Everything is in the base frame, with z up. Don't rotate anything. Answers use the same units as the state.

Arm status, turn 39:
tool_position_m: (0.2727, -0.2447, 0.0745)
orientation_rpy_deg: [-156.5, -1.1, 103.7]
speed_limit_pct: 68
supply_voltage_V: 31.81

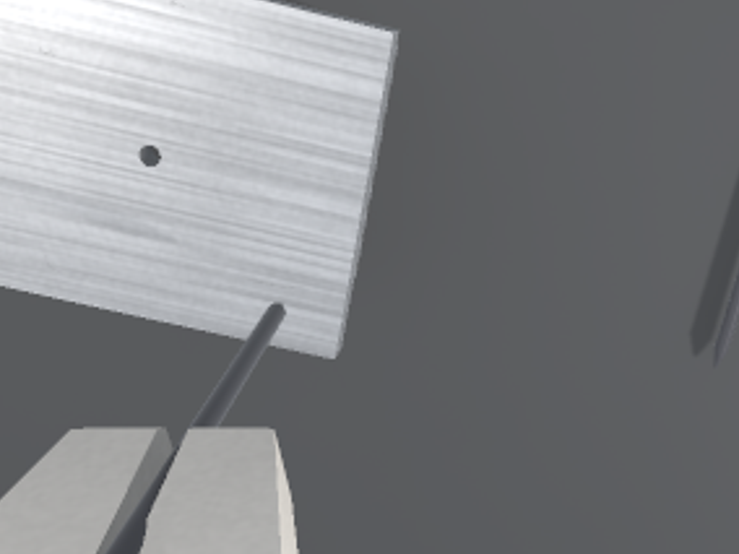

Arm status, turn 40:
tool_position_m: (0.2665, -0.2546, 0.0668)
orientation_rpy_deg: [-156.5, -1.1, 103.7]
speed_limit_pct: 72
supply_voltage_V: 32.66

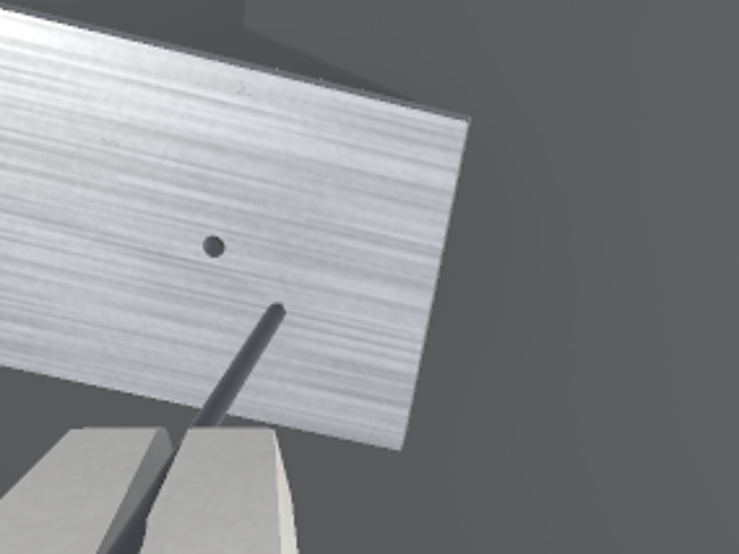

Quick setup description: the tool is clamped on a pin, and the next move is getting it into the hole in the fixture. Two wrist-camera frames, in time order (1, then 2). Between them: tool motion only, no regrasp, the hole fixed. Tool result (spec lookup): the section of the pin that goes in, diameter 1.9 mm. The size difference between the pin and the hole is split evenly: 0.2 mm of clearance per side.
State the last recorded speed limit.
72%

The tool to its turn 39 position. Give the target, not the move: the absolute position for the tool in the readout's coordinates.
(0.2727, -0.2447, 0.0745)
